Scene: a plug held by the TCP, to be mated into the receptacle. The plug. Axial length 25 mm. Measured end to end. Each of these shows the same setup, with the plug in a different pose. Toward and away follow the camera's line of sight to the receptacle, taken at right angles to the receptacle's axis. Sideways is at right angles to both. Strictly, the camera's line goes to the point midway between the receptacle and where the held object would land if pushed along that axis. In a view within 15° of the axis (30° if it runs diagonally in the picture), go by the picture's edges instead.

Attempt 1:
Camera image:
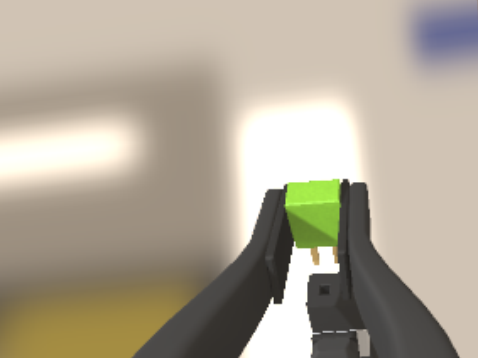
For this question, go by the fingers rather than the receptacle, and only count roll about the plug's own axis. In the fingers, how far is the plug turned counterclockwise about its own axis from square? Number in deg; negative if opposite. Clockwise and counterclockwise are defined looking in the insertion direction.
0
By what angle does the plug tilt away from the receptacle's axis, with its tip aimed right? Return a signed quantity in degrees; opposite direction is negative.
+1
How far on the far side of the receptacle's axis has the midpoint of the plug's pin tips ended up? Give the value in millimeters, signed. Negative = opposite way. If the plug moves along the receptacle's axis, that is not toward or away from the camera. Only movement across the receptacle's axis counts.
+3.4
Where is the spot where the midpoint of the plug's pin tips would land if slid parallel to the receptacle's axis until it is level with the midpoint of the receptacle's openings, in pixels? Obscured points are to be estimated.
(330, 276)

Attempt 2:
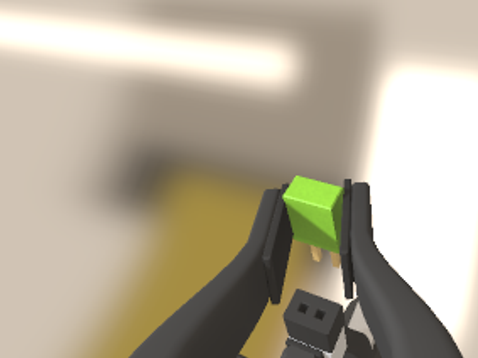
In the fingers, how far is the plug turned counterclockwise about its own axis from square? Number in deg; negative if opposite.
-23
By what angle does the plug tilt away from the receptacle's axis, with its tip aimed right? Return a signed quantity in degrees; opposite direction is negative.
+1
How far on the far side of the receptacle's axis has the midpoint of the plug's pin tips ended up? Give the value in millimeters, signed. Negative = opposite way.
-2.2
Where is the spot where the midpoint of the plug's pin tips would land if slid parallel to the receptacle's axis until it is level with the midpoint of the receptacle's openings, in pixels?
(336, 312)

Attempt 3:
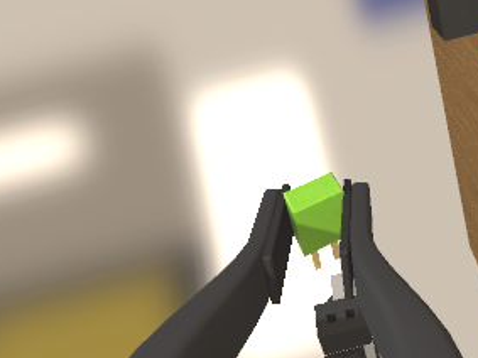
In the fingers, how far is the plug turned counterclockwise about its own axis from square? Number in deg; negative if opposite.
+26
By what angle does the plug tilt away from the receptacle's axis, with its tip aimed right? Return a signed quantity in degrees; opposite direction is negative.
-2
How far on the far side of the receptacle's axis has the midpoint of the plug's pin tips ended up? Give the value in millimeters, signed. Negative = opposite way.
+2.0
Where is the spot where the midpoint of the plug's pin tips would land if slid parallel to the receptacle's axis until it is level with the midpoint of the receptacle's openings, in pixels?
(340, 307)

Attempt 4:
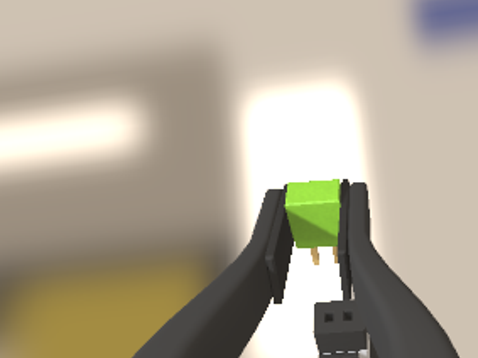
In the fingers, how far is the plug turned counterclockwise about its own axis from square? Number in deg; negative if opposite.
0
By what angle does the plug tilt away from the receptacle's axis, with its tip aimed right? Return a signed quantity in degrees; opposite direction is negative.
0
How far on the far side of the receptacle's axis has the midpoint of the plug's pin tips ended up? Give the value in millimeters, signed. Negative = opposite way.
0.0
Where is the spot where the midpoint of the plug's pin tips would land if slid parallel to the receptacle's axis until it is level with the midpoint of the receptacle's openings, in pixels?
(338, 315)

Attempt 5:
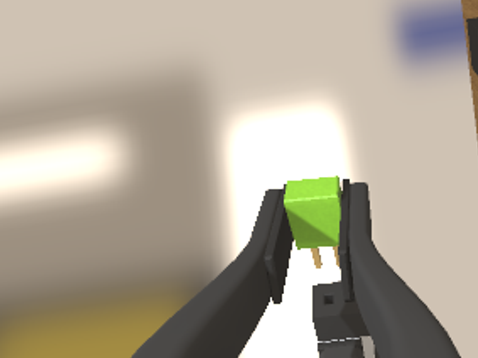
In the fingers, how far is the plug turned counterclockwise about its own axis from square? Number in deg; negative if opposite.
0
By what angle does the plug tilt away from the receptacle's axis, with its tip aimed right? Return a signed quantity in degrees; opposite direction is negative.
+1
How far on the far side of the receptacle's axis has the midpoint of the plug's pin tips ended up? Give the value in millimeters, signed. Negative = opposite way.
+2.0
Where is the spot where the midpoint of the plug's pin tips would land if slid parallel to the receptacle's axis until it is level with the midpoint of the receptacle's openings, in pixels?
(334, 291)

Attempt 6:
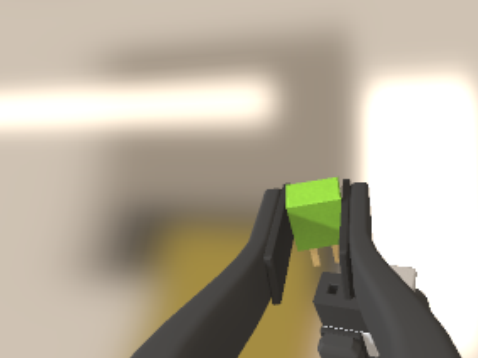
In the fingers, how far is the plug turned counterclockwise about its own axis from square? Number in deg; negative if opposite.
+7
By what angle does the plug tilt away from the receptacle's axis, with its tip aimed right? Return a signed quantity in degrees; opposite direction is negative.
-4
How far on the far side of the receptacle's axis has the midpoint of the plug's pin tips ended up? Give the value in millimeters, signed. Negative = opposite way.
+0.8
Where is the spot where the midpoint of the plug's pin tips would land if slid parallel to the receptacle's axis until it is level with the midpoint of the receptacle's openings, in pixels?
(337, 289)

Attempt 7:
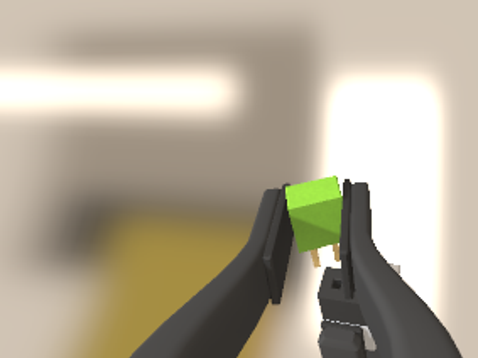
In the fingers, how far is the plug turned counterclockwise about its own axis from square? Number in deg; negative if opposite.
+12
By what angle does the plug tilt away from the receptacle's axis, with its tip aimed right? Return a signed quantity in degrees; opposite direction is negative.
0
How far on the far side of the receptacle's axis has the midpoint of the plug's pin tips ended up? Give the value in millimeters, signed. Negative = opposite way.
-1.0
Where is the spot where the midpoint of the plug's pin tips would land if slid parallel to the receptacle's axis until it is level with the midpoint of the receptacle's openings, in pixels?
(333, 292)

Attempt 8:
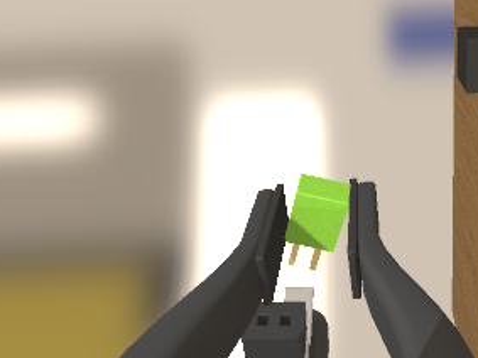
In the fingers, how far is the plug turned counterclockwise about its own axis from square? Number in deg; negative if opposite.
-4
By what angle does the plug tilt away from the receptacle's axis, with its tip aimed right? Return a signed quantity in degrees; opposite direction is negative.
-13
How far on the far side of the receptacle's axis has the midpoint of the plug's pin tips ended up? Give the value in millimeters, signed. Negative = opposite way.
+7.6
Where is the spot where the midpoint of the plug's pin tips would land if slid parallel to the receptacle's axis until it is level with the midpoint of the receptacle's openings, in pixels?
(303, 283)
